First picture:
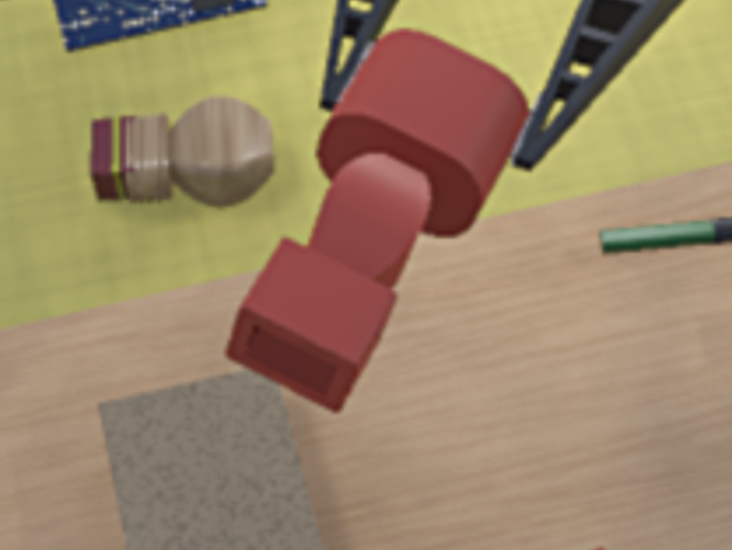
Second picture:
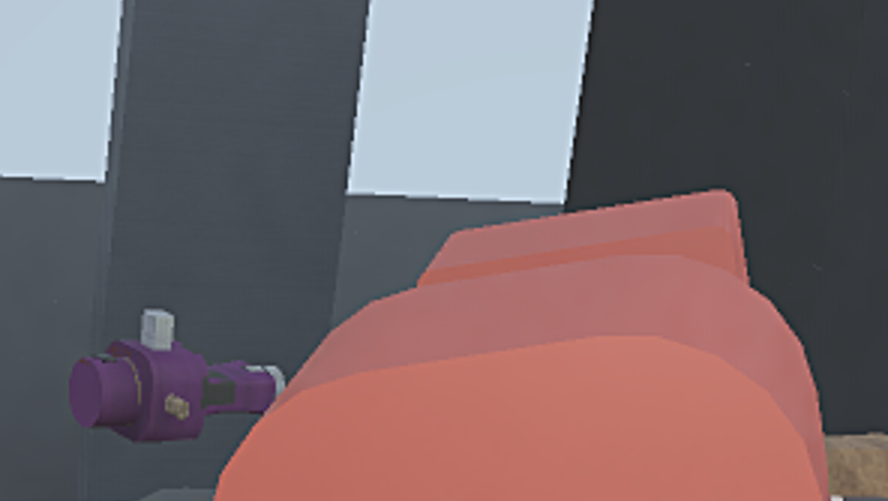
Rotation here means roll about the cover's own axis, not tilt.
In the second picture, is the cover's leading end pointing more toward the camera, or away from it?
away

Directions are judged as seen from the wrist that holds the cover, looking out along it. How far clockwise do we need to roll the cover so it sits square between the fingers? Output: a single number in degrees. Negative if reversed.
10

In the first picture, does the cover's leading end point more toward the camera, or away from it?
toward
